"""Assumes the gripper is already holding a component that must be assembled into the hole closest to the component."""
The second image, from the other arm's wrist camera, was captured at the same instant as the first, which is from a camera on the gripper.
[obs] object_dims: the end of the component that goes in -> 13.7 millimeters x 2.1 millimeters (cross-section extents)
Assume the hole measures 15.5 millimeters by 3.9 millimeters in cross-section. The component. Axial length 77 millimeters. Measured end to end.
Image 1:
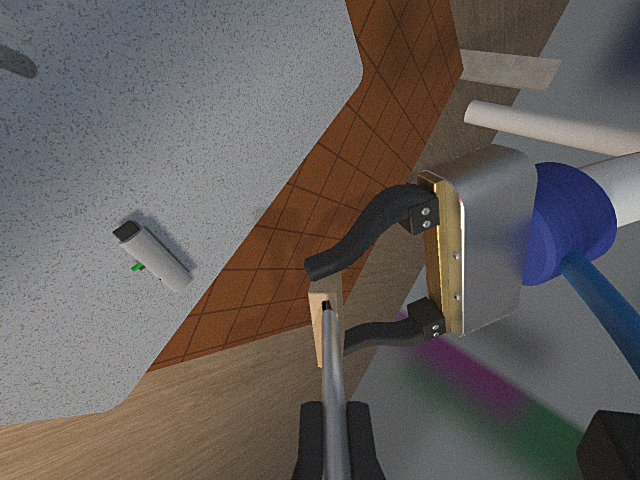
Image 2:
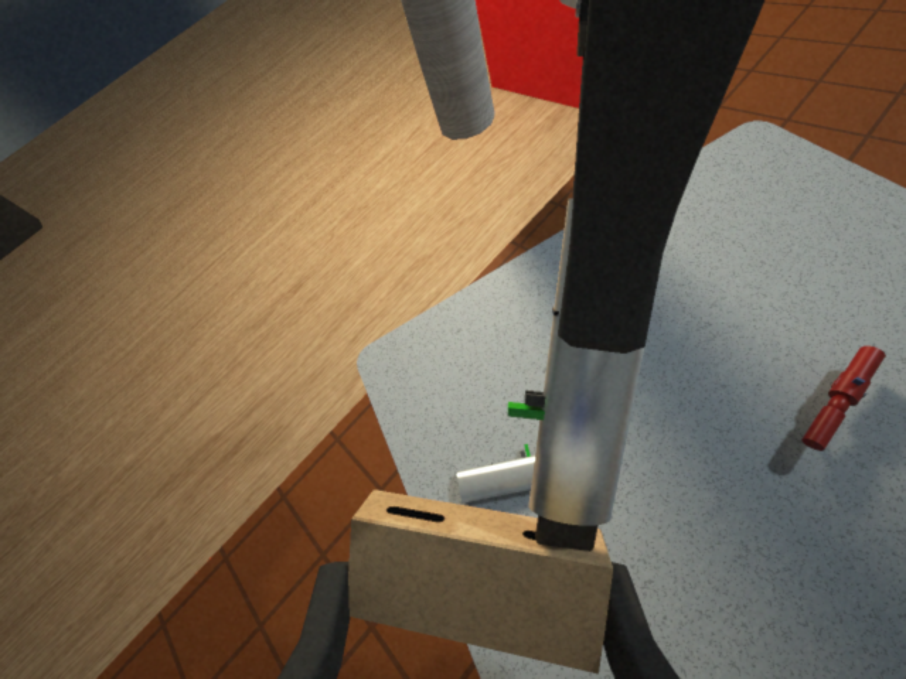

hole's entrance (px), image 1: [326, 311]
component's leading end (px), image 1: [329, 309]
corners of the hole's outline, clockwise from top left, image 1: [321, 300], [328, 300], [330, 321], [323, 321]
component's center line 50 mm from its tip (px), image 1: [333, 405]
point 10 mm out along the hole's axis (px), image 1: [323, 325]
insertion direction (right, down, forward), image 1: [0.15, -0.52, 0.84]
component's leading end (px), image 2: [563, 544]
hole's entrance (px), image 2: [555, 539]
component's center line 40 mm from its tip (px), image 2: [589, 387]
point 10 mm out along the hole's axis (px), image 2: [559, 500]
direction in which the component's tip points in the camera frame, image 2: [-0.06, 0.96, 0.27]
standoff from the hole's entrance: 0.3 mm
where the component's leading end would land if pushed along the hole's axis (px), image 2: [563, 546]
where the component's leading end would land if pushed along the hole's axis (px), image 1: [329, 308]

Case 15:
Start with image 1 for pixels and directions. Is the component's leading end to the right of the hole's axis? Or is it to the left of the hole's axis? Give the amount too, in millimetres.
right, 1.7 mm

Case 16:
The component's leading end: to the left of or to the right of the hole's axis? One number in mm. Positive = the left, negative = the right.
-1.7

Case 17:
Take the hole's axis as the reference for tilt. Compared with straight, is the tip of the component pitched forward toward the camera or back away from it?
The tip is pitched back away from the camera.

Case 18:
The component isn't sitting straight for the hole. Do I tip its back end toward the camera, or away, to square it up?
Away

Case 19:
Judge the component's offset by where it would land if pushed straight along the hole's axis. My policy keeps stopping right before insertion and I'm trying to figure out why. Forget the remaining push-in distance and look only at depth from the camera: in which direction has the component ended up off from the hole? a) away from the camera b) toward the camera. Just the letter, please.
b

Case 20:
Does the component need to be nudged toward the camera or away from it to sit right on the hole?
Away from it

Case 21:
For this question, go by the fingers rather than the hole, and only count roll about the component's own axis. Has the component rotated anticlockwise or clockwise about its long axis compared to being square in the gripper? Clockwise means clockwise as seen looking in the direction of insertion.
anticlockwise

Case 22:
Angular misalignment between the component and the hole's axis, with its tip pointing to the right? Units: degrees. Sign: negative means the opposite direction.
-8.5

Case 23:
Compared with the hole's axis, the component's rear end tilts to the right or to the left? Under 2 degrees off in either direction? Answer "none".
right
